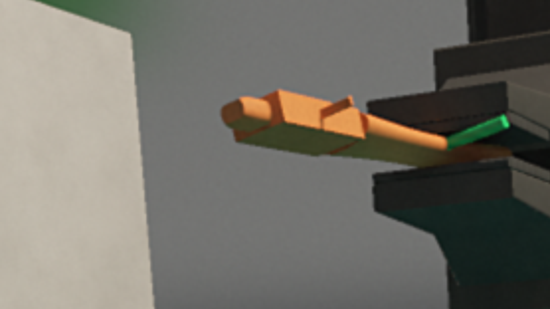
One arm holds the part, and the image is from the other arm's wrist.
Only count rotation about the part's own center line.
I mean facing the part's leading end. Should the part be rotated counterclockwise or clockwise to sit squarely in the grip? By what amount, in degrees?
clockwise, 11°
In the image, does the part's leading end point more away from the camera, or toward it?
toward
